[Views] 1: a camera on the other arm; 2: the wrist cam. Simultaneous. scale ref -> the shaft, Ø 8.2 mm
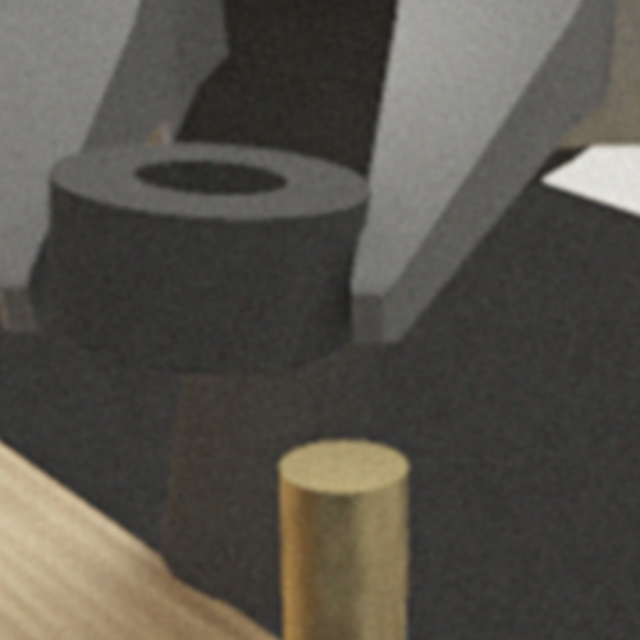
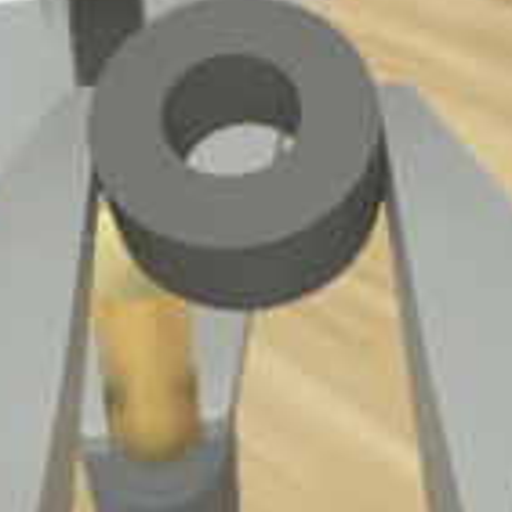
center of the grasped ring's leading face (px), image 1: [203, 321]
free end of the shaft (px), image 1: [343, 465]
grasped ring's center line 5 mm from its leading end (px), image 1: [207, 244]
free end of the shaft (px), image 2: [131, 251]
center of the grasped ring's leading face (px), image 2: [245, 182]
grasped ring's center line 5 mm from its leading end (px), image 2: [238, 145]
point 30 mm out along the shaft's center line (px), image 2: [98, 18]
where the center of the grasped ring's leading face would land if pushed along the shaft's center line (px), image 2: [247, 246]
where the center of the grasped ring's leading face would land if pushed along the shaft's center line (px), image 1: [210, 461]
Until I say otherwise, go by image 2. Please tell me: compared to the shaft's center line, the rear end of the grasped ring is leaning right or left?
left
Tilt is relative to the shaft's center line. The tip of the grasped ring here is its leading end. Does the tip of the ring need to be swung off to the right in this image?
No.
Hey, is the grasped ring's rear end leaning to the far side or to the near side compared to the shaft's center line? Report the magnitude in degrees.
0 degrees
